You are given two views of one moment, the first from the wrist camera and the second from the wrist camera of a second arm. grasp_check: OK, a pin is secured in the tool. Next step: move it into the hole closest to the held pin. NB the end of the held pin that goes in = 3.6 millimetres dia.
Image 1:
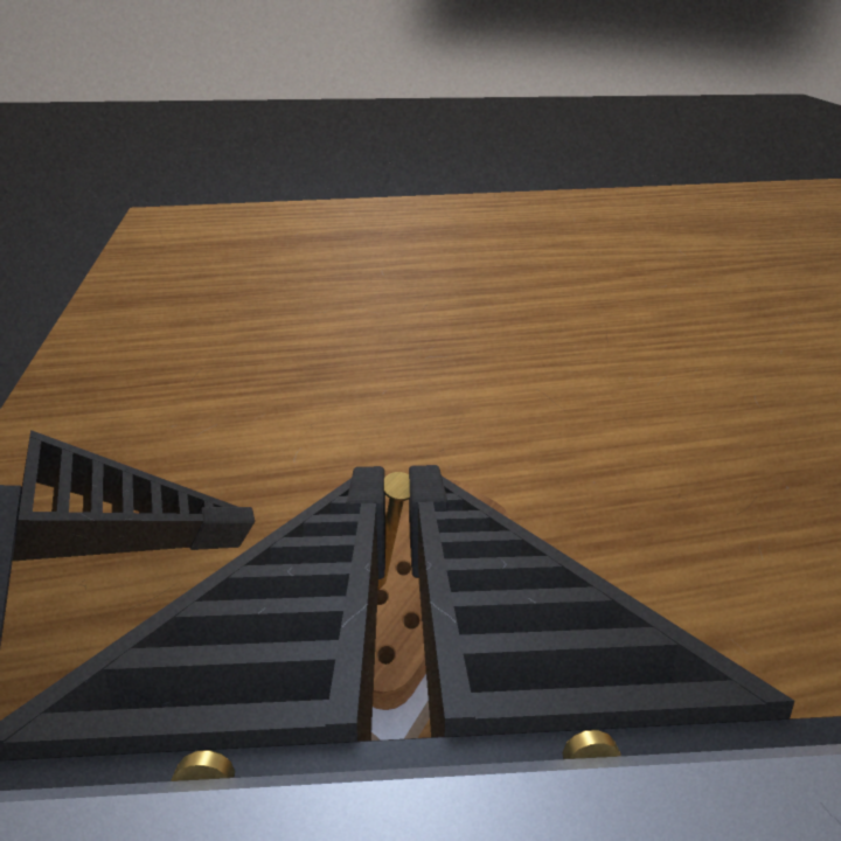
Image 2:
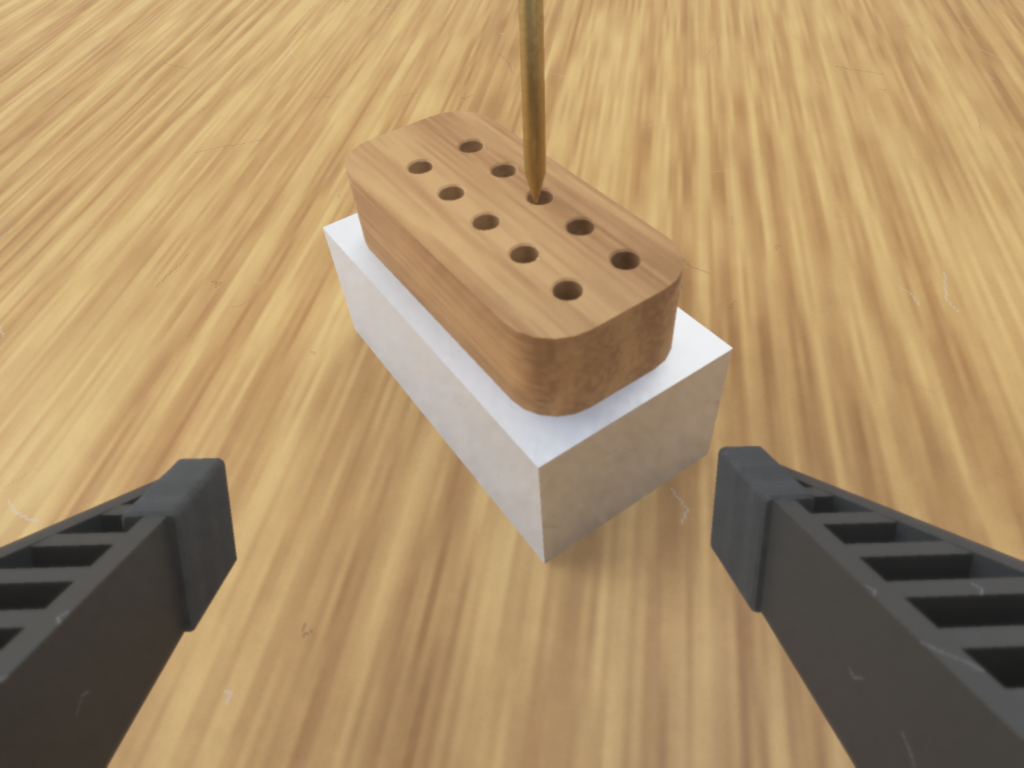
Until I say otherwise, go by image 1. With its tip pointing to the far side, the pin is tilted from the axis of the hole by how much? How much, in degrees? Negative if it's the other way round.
-0.4
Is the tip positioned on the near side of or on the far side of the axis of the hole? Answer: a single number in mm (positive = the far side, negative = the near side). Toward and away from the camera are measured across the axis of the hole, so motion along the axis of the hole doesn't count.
-2.7
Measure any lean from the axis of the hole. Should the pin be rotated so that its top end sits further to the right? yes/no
no
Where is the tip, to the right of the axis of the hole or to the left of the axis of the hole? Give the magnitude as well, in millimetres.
0.3 mm left
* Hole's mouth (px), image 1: [380, 596]
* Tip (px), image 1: [378, 589]
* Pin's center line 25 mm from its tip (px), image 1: [387, 546]
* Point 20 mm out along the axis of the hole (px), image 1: [377, 567]
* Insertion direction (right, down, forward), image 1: [-0.02, 0.71, 0.71]
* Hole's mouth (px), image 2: [524, 252]
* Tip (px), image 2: [535, 202]
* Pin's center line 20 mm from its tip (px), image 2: [532, 80]
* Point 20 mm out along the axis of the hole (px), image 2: [517, 153]
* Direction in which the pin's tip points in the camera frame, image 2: [0.05, 0.76, 0.65]
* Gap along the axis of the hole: 11.2 mm
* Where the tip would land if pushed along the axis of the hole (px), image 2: [538, 254]
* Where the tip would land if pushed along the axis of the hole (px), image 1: [379, 604]
